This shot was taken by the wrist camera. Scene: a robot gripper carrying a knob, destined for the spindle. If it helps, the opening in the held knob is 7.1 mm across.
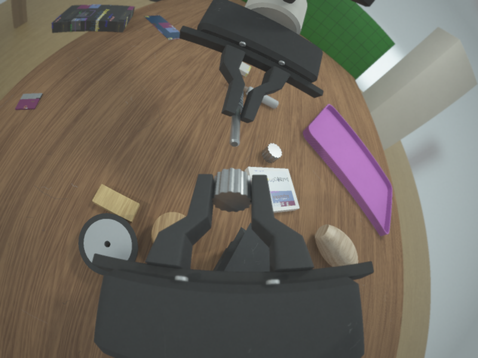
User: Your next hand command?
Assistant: It's lined up and straight, so guide it straight on.
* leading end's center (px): [232, 180]
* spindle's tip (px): [234, 144]
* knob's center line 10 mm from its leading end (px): [231, 195]
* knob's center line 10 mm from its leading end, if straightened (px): [231, 195]
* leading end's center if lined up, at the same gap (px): [232, 180]
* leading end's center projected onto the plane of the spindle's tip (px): [234, 144]
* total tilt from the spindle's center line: 0°
